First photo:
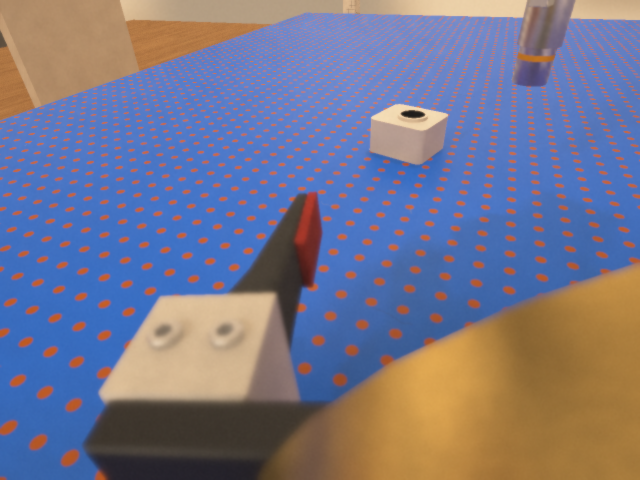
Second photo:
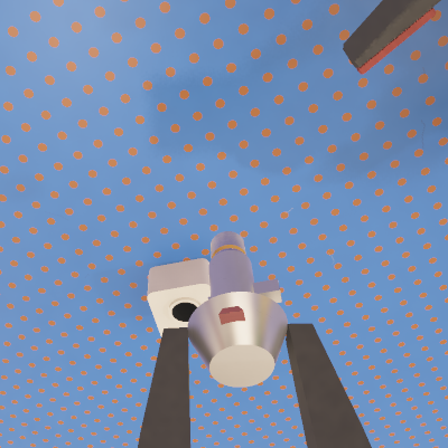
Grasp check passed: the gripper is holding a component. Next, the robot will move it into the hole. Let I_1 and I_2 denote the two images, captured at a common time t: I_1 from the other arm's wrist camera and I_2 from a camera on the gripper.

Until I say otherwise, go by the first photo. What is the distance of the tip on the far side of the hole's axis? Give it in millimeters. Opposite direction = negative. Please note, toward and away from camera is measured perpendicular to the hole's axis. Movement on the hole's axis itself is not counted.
-42.9

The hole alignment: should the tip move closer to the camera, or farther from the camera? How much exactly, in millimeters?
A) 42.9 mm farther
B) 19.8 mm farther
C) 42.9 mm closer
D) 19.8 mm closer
A

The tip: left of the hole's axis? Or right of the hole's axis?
Right

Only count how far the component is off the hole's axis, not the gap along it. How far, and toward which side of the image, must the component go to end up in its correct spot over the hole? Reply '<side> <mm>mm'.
left 41.2mm
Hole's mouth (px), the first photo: [412, 114]
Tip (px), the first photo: [528, 82]
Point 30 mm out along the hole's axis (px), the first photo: [420, 46]
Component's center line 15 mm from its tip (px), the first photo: [542, 32]
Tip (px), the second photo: [227, 244]
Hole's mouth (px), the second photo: [185, 312]
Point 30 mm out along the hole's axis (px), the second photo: [186, 367]
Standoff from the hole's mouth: 28.4 mm
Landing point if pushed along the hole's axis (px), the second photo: [221, 197]
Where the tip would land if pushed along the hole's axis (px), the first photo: [507, 161]

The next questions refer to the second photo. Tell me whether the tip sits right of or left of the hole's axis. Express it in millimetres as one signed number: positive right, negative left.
16.7

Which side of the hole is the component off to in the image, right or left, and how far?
Right, 16.7 mm
